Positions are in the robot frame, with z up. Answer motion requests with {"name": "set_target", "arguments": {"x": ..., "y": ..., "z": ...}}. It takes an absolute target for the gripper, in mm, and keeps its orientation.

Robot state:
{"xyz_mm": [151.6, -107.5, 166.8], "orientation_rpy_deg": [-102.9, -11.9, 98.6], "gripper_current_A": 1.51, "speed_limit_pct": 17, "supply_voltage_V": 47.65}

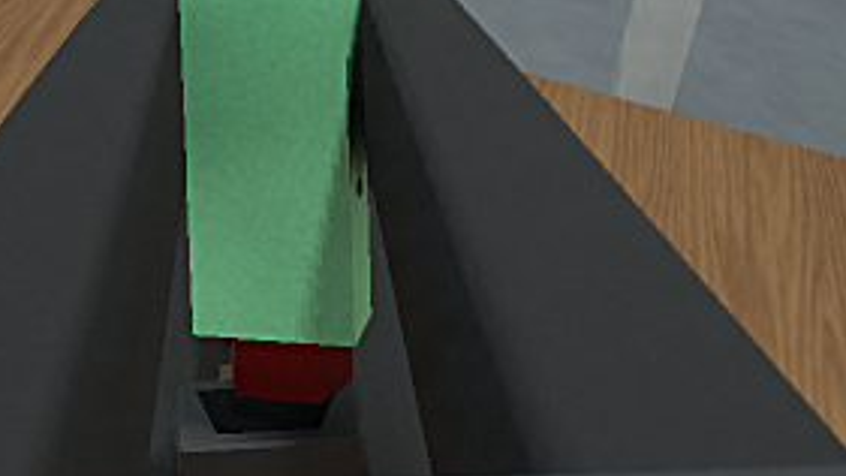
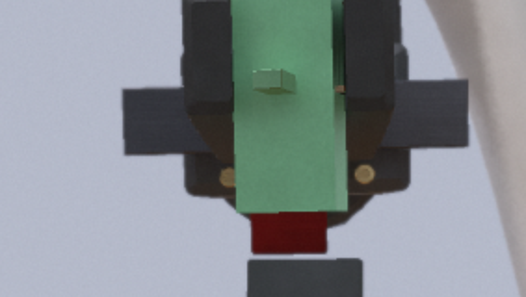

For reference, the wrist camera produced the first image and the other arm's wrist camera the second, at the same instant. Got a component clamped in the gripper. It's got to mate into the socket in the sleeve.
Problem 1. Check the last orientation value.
[-102.9, -11.9, 98.6]
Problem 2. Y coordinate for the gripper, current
-107.5
